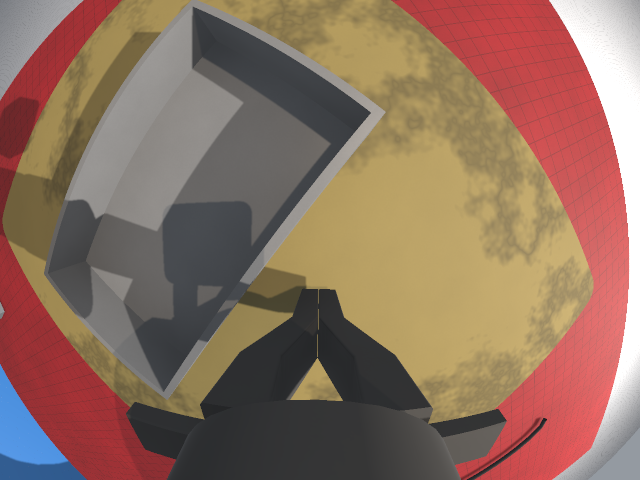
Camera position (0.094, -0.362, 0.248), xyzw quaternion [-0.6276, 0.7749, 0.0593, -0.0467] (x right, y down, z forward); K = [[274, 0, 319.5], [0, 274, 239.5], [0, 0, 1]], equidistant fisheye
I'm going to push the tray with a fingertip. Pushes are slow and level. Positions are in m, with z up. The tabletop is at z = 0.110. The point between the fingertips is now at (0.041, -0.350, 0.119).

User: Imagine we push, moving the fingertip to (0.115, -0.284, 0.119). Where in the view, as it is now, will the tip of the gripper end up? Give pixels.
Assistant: (165, 195)

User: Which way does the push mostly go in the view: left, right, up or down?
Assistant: left

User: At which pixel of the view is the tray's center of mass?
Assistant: (178, 204)

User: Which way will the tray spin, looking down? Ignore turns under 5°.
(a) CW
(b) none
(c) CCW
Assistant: b

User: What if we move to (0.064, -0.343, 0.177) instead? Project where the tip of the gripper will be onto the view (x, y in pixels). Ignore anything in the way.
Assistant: (274, 316)
